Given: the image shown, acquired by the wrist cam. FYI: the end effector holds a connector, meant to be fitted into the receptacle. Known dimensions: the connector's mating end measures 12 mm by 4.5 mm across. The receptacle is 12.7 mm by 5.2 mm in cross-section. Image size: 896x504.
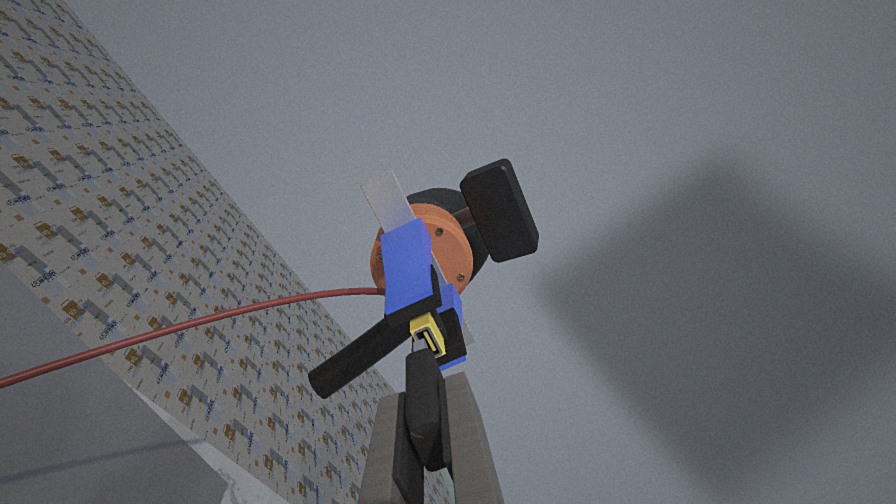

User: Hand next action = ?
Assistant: Turn the connector 5.4° counterclockwise, as seen from its back end. Move the connector 1.8 mm right and 4.8 mm farther from the camera. Then slide it straight in.
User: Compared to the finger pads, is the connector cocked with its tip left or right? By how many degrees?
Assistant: Left, 3.6°
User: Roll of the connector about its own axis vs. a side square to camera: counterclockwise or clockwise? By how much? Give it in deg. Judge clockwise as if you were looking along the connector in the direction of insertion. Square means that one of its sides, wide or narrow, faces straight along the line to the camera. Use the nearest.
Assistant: Counterclockwise, 15.1°
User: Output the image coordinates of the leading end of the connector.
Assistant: [424, 353]
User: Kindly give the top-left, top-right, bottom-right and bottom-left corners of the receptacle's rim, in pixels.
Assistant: [415, 333], [427, 328], [440, 353], [428, 358]
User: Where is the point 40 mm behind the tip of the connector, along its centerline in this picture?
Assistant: [431, 429]
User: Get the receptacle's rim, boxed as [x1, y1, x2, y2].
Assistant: [415, 328, 440, 358]
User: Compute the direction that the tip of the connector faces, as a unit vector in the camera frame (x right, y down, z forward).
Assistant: [-0.11, -0.27, 0.96]
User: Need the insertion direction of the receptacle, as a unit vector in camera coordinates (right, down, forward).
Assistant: [-0.08, -0.30, 0.95]
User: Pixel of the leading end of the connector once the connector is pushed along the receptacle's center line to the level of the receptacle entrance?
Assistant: [423, 333]
